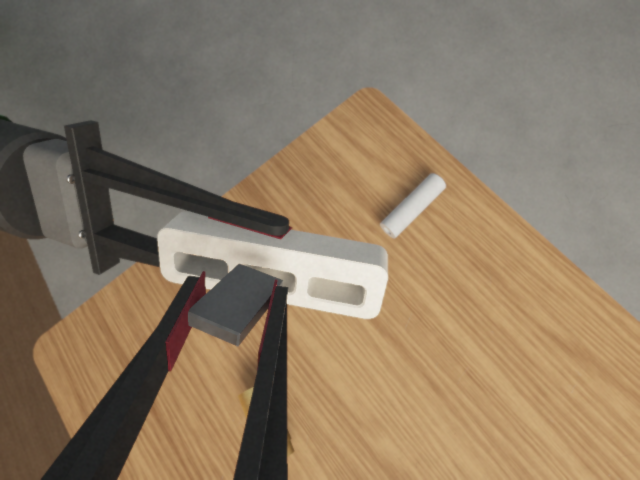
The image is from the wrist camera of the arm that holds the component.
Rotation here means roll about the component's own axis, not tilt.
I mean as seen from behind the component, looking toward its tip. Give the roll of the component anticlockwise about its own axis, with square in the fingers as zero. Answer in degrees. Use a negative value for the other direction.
-4

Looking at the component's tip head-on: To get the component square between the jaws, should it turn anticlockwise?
no
